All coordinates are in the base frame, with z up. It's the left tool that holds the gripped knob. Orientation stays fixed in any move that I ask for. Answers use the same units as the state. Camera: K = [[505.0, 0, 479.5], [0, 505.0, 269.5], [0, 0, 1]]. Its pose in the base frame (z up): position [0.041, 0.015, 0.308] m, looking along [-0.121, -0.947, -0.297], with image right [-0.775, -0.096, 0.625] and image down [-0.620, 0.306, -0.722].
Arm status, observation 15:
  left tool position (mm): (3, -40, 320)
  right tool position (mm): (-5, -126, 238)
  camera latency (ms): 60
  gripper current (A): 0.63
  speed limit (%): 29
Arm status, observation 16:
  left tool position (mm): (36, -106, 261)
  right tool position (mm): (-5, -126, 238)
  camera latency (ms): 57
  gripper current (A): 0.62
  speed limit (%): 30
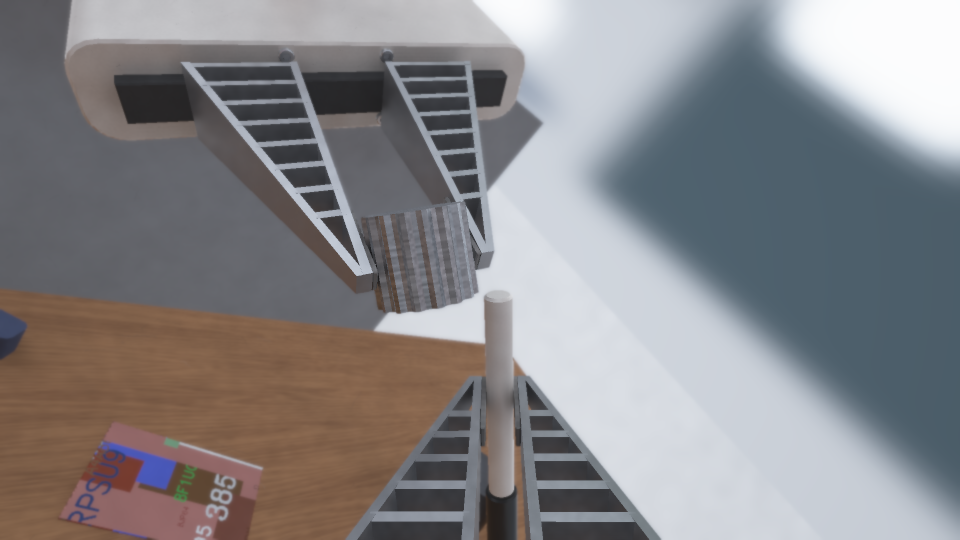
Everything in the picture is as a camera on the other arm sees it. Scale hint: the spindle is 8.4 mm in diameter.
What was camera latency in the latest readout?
57 ms
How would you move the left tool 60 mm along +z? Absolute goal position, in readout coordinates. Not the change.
(36, -106, 321)
